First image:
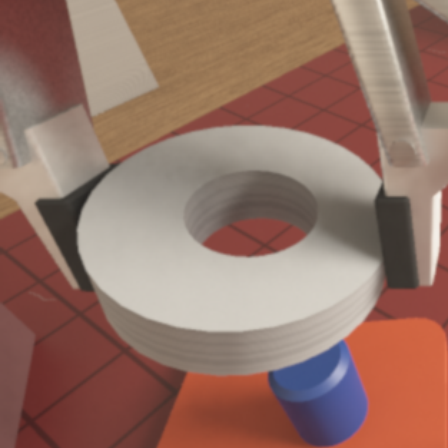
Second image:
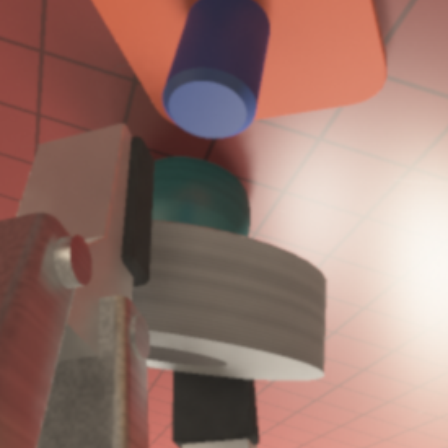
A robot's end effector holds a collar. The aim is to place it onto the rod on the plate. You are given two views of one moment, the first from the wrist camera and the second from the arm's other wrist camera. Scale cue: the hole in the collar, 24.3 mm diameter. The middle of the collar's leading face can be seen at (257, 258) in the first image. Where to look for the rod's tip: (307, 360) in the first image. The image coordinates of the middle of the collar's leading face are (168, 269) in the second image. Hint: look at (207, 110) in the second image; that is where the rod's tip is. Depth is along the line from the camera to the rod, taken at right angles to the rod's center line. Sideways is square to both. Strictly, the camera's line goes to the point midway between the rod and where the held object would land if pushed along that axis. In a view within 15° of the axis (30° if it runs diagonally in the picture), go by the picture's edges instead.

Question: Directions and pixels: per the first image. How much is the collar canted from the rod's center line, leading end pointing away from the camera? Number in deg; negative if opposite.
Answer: 10
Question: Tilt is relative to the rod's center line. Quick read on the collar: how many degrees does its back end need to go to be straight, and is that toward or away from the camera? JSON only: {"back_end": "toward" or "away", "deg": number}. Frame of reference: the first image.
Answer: {"back_end": "away", "deg": 10}
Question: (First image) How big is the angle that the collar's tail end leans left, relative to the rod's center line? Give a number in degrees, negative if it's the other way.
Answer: -12
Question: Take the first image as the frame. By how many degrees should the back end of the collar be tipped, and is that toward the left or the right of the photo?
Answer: 12°, toward the left.
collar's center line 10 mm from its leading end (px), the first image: (255, 227)
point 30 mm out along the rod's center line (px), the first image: (273, 291)
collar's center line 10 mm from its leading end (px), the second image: (161, 324)
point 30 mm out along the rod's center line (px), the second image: (180, 218)
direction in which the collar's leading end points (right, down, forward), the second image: [0.14, -0.91, 0.39]
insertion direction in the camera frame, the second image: [0.23, -0.77, 0.60]
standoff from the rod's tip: 41.5 mm
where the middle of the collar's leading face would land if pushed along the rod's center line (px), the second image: (208, 110)
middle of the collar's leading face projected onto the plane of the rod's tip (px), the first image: (307, 359)
